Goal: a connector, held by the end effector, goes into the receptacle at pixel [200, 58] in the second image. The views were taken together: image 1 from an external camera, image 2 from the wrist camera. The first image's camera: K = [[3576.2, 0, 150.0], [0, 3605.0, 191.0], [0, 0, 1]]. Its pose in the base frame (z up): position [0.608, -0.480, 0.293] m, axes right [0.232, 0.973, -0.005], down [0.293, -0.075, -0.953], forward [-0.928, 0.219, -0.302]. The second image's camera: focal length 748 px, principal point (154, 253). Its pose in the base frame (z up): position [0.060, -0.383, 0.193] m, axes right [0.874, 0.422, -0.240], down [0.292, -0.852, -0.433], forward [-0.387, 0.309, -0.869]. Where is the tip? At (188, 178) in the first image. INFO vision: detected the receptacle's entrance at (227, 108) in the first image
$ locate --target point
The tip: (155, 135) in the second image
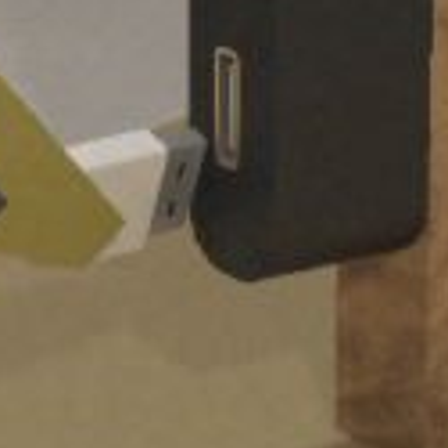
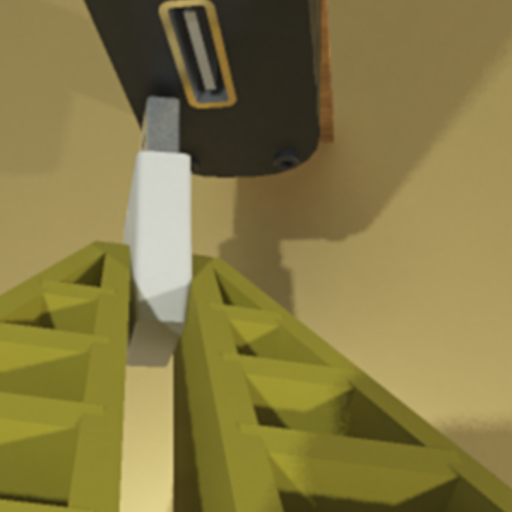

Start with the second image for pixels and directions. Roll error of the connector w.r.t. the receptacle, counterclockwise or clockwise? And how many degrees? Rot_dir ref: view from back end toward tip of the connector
Clockwise, 20.6°

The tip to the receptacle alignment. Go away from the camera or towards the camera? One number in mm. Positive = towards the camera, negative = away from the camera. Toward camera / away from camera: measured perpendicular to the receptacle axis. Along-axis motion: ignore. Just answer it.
+17.2

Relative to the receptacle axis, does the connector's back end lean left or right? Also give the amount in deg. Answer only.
Right, 5.1°

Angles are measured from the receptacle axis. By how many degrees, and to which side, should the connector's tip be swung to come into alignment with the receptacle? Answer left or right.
5.1 degrees, right

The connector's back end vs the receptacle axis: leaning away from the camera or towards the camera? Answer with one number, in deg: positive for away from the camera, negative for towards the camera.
-1.4
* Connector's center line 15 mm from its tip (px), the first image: (123, 194)
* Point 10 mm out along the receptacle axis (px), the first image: (180, 117)
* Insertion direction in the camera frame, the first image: [0.84, -0.17, 0.52]
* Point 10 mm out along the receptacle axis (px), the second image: (194, 119)
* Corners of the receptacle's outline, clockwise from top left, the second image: (166, 7), (204, 3), (229, 101), (196, 103)
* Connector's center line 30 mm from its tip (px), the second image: (153, 315)
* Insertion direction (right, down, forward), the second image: [0.10, -0.90, 0.42]
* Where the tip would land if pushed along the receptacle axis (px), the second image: (156, 126)
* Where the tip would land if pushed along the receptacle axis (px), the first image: (196, 176)

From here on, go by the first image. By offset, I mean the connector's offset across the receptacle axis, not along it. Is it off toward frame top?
No

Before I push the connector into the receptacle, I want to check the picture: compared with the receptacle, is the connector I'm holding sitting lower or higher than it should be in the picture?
lower

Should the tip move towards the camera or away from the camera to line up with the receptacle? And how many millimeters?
Towards, 14.4 mm

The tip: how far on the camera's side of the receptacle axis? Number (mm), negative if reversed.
-14.4
